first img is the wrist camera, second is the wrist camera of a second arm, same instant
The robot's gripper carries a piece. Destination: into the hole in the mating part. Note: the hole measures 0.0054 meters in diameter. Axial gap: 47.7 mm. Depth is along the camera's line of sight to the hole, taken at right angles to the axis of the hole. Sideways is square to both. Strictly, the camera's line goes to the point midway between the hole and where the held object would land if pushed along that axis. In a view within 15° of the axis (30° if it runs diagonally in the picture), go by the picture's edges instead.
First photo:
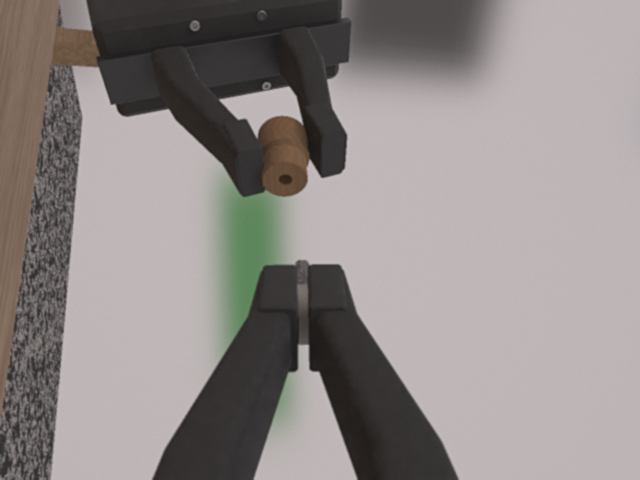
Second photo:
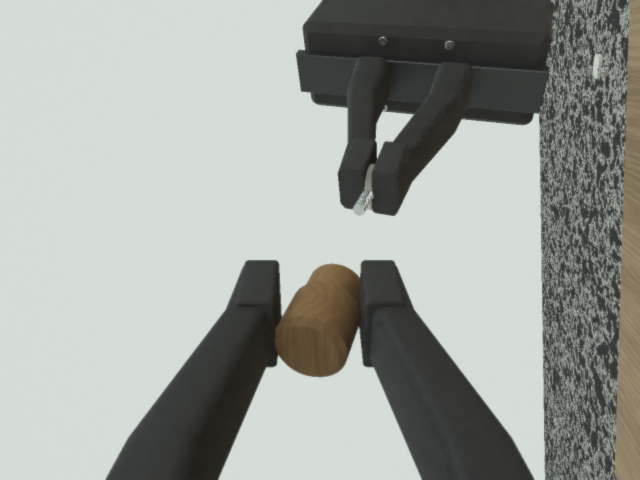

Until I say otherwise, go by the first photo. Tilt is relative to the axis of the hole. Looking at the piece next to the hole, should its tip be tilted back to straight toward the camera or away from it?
Its tip should be tilted back toward the camera.

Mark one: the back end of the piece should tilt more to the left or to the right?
right

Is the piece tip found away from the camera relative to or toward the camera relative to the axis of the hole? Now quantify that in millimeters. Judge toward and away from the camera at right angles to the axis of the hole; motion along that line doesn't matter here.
toward, 3.8 mm

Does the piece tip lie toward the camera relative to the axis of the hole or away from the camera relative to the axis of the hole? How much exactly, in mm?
toward, 3.8 mm
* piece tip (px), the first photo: (302, 263)
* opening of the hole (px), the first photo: (285, 180)
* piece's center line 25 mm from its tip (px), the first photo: (303, 325)
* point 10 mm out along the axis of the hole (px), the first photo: (286, 196)
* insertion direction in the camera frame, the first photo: [-0.09, -0.73, 0.68]
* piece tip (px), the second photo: (358, 210)
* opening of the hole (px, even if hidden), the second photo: (337, 287)
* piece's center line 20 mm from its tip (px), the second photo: (371, 188)
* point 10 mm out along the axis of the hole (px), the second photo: (344, 271)
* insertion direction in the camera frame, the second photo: [-0.28, 0.48, -0.83]
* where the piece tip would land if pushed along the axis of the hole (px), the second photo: (325, 275)
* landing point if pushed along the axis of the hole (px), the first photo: (294, 172)

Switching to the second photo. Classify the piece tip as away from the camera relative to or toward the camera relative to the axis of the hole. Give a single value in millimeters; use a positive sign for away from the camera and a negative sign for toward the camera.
-2.4
